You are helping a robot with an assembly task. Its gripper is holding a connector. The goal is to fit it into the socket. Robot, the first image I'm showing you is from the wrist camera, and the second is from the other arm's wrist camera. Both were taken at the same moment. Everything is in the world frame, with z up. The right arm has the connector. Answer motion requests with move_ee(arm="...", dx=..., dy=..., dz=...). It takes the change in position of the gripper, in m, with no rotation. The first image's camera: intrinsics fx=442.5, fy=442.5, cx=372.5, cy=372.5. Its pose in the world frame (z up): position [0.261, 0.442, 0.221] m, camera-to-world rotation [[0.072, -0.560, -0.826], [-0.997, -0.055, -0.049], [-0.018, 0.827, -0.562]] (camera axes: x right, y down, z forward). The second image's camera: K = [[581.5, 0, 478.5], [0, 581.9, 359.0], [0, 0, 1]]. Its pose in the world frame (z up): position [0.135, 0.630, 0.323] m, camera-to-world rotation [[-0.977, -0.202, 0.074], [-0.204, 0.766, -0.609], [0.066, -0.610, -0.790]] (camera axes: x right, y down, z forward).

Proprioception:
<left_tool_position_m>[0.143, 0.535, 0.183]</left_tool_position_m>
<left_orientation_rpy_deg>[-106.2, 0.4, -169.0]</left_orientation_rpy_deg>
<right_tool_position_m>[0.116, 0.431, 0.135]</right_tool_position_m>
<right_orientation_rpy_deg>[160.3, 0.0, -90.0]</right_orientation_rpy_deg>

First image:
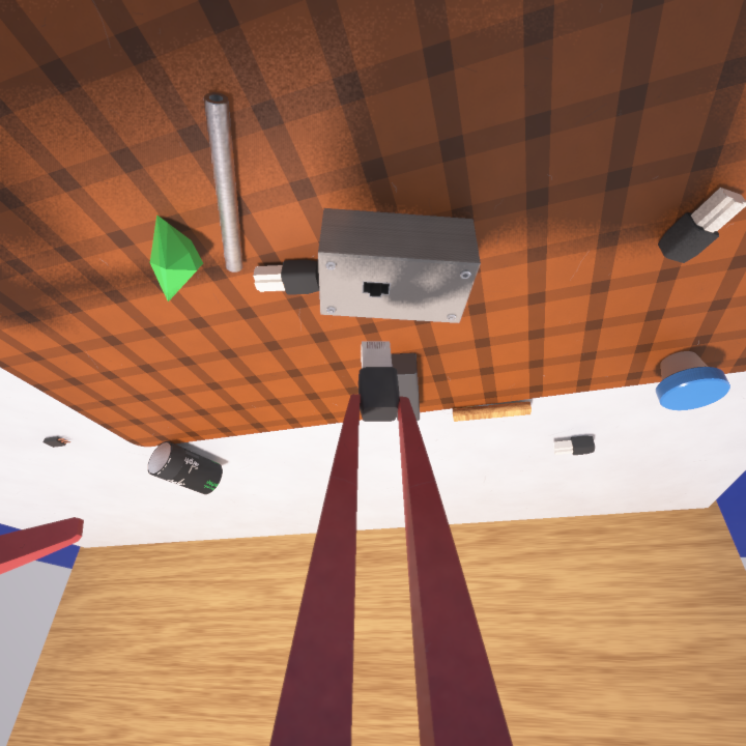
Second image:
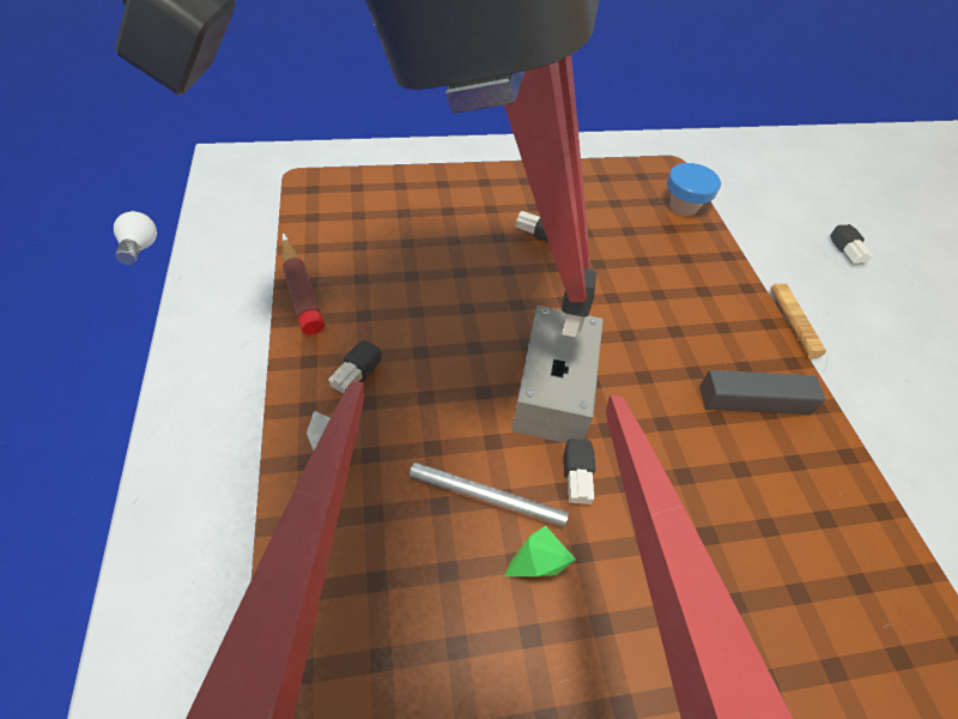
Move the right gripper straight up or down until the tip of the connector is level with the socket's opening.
move_ee(arm="right", dx=0.000, dy=0.000, dz=-0.034)
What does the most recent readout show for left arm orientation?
[-106.2, 0.4, -169.0]
